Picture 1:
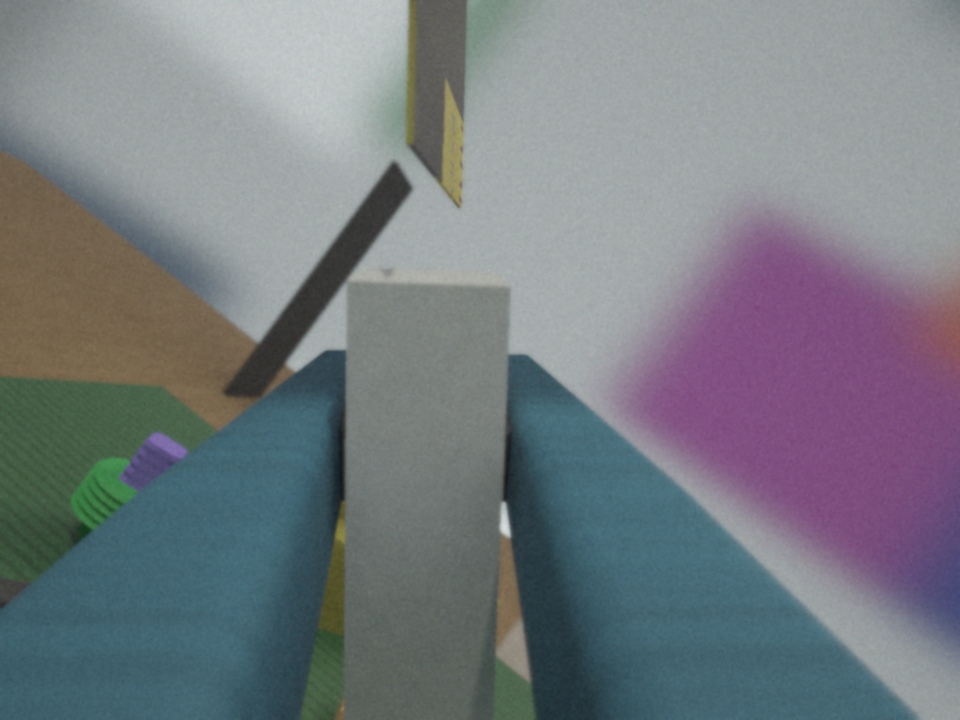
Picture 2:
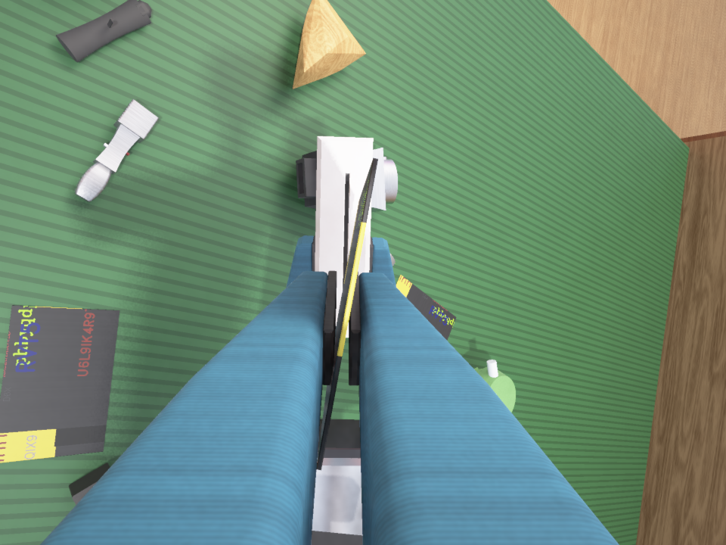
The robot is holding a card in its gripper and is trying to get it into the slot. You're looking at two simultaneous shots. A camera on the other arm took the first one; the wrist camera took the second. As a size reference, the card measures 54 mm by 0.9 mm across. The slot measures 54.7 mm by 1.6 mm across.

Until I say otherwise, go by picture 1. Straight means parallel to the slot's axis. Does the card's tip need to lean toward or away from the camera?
It needs to lean away from the camera.
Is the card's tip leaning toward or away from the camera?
It's leaning toward the camera.
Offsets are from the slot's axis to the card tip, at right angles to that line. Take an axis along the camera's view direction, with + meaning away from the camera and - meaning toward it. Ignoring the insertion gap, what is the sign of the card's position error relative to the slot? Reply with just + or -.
-
